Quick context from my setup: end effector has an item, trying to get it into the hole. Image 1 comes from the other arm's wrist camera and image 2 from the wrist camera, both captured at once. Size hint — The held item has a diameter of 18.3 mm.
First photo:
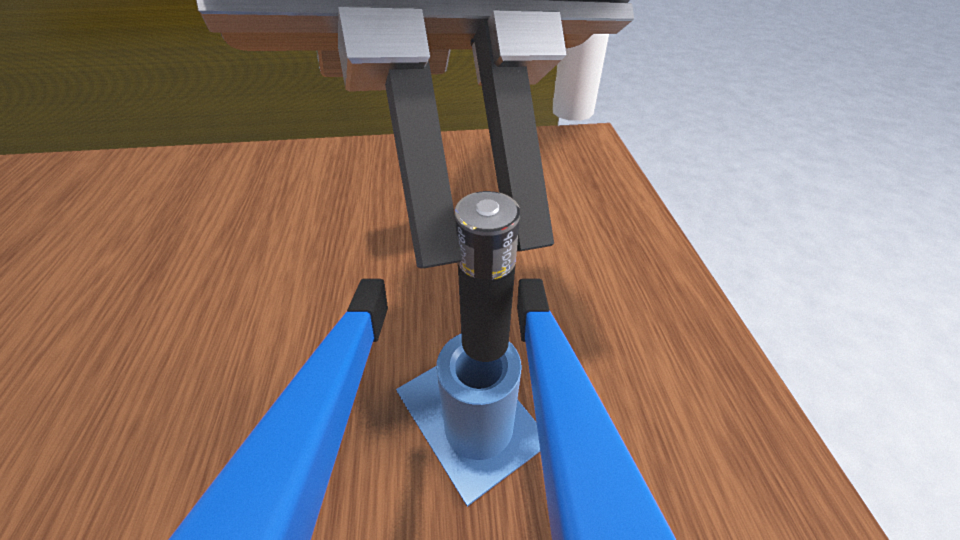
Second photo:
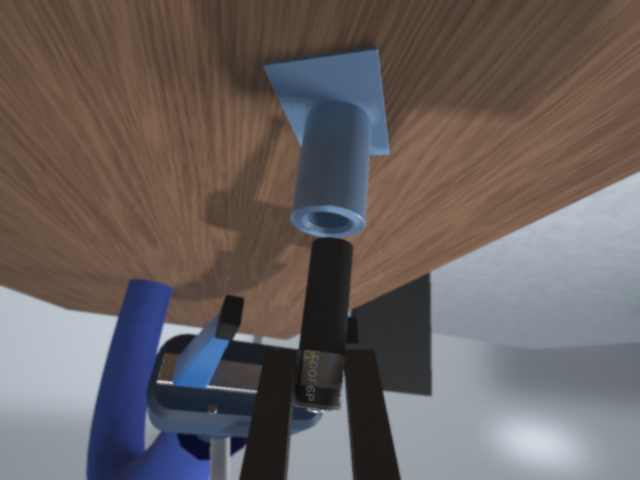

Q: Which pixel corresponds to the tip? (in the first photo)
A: [485, 342]
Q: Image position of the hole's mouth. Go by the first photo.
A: [478, 364]
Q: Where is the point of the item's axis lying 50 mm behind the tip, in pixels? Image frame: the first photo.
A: [486, 248]
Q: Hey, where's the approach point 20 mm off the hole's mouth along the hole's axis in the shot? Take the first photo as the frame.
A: [478, 335]
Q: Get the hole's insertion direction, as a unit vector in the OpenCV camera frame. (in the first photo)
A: [0.00, 0.69, 0.72]
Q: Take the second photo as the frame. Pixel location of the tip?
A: [332, 244]
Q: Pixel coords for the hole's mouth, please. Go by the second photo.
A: [327, 223]
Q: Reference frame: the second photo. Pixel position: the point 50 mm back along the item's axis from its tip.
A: [320, 364]
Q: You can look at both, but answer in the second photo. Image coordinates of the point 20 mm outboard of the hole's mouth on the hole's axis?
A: [322, 264]
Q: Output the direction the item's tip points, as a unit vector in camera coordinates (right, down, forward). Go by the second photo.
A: [0.11, -0.92, 0.37]
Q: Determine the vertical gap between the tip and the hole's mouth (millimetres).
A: 11 mm
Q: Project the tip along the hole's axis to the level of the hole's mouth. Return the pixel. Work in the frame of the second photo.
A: [335, 222]
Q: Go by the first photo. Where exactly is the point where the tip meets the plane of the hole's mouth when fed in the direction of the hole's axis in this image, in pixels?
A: [484, 357]
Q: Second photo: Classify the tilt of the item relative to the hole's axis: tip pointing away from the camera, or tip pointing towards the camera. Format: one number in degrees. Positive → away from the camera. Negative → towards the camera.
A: 0
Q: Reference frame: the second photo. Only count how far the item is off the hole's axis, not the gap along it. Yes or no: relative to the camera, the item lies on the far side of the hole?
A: No
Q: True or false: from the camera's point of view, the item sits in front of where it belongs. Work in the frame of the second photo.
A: True
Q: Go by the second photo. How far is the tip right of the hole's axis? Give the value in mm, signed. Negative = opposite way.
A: 3
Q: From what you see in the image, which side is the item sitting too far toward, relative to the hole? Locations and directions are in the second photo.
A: The right
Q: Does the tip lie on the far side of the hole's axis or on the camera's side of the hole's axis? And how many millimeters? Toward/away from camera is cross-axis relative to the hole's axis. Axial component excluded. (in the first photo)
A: far side, 3 mm
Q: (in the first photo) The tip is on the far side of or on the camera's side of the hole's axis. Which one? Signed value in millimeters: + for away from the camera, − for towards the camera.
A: 3
